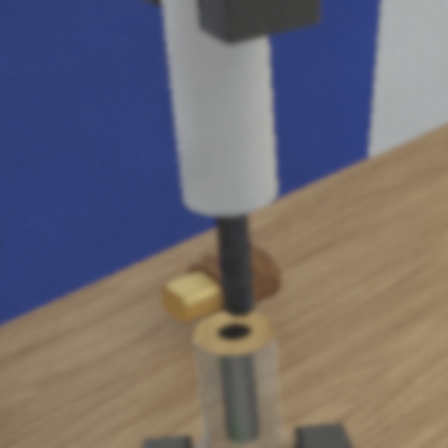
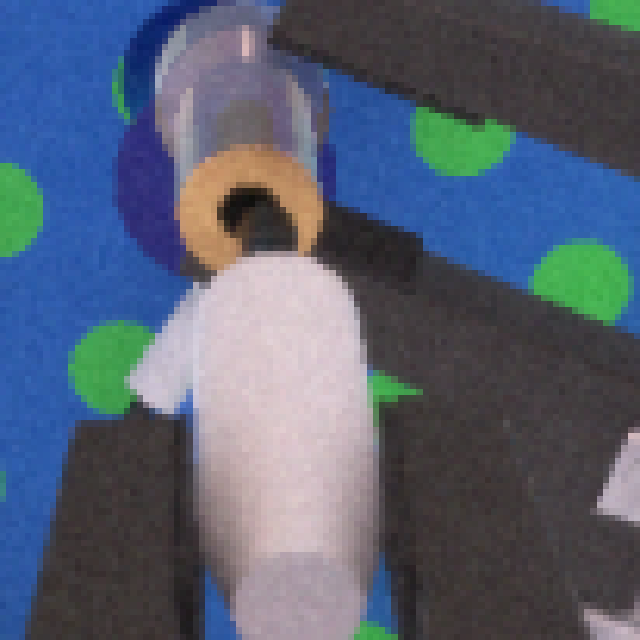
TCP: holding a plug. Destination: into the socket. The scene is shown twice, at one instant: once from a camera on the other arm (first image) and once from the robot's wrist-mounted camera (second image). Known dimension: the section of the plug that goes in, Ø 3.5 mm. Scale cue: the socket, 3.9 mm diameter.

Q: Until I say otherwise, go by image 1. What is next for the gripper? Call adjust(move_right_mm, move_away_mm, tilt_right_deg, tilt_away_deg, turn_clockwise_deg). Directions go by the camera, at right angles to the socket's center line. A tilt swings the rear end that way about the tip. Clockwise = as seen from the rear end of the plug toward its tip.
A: adjust(-0.8, 0.8, 0, 0, 0)
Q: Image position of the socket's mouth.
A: [234, 332]
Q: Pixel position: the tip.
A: [239, 312]
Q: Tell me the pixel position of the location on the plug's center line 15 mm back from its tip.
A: [229, 185]
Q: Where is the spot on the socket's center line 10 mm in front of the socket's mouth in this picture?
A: [227, 251]
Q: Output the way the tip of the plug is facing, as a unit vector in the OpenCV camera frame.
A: [0.10, 0.84, 0.53]
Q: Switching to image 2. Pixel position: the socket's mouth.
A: [249, 212]
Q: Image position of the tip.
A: [267, 225]
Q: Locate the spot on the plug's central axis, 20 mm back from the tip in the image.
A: [279, 378]
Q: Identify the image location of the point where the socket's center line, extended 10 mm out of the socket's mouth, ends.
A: [254, 282]
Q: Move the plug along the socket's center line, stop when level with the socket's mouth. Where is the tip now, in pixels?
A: [266, 206]
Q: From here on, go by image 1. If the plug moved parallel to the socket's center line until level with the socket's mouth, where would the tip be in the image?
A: [241, 335]
